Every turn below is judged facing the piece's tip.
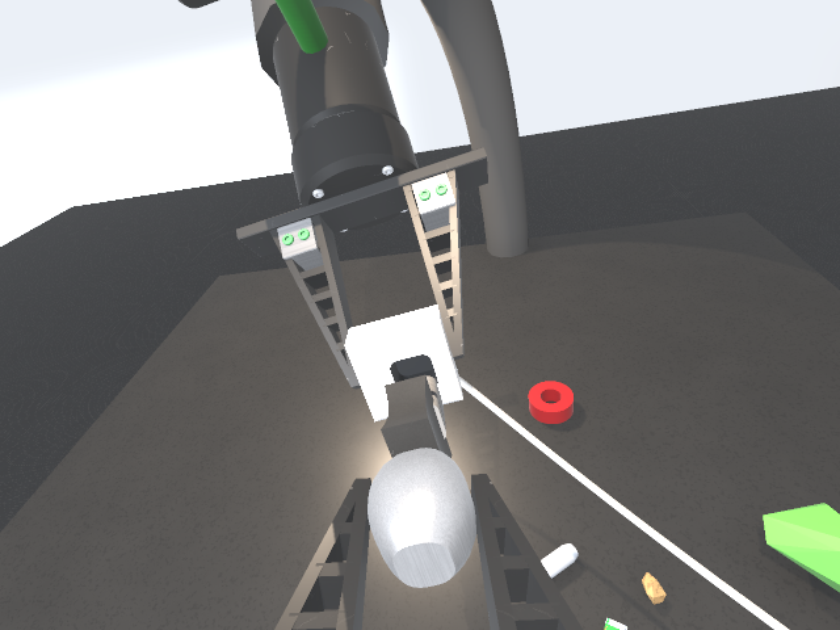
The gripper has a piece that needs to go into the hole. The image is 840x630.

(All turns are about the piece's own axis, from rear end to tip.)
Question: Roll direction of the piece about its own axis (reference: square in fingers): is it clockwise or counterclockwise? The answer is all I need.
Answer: clockwise
